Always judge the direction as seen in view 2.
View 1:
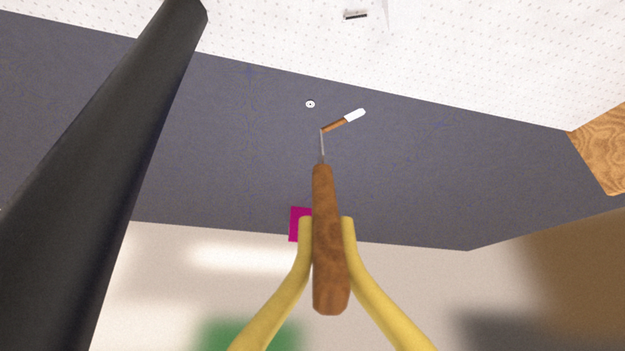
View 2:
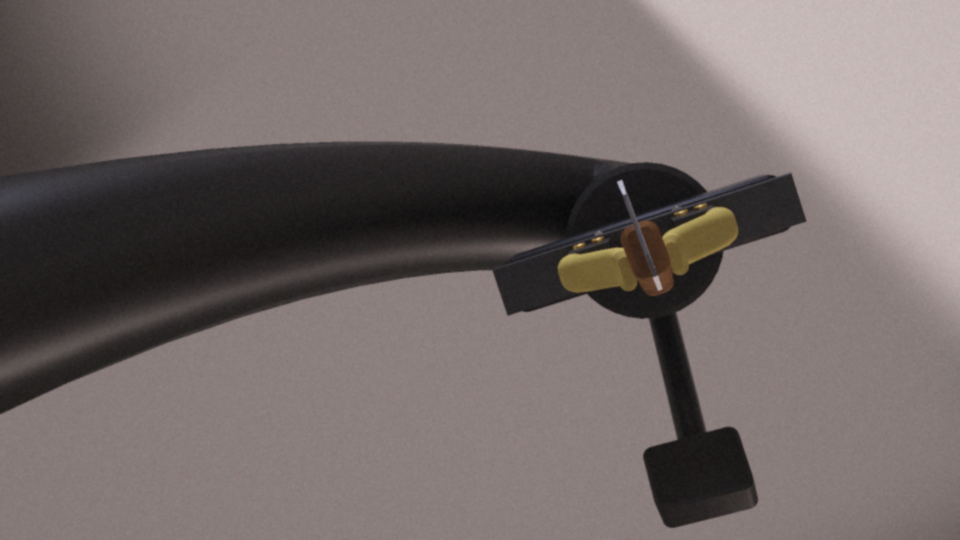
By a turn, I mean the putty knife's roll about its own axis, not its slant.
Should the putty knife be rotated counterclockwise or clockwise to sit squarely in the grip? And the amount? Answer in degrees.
clockwise, 3°
